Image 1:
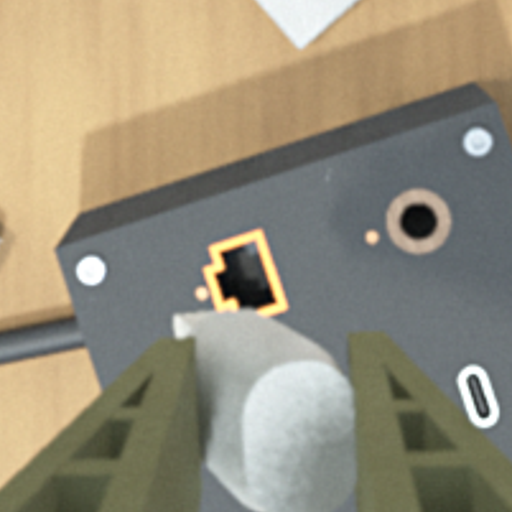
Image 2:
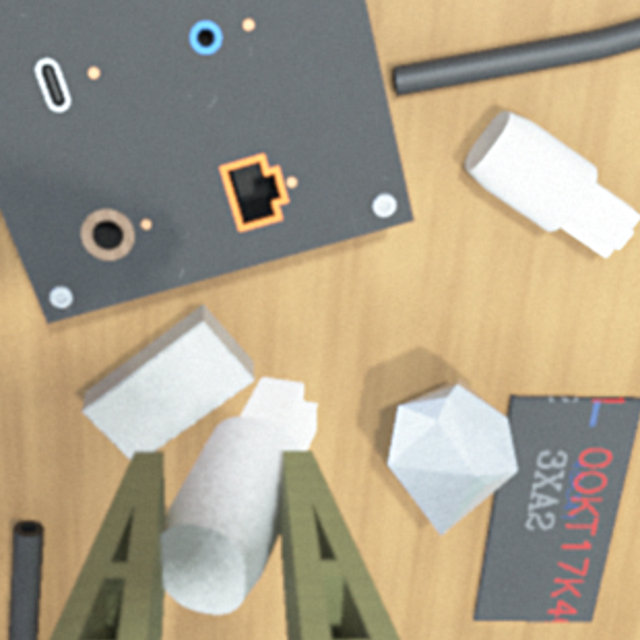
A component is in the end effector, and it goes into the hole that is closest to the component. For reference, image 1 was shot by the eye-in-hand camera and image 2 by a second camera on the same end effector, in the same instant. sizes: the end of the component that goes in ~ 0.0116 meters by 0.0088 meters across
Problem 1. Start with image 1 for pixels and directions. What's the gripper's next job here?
Tilt the component's tail end 18 degrees to the left and 5 degrees toward the bottom of the picture, pivoting on its tip. Twist it 16 degrees anticlockwise, as seen from its tail end. Move the component 3.8 mm to the right and 9.4 mm toward the bottom of the picture. Then push it straight in.
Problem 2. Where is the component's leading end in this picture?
(201, 359)
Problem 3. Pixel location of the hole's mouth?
(248, 277)
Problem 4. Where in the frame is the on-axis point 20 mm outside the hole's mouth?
(245, 308)
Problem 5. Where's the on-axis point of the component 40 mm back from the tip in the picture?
(302, 440)
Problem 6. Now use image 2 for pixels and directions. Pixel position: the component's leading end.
(282, 410)
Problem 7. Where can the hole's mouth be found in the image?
(251, 193)
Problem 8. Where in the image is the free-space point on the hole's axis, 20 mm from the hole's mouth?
(253, 226)
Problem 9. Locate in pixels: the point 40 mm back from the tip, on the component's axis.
(201, 569)
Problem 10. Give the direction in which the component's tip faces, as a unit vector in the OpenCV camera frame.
[0.30, -0.57, 0.76]
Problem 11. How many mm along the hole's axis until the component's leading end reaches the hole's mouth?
78.0 mm
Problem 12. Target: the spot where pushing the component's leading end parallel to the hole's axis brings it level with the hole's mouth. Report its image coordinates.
(266, 236)
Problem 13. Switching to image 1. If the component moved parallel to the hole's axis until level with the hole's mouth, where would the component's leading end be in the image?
(227, 224)
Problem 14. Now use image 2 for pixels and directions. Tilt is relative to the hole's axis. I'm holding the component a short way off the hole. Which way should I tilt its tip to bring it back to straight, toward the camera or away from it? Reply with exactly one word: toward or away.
away
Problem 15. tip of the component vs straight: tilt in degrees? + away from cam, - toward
-3°
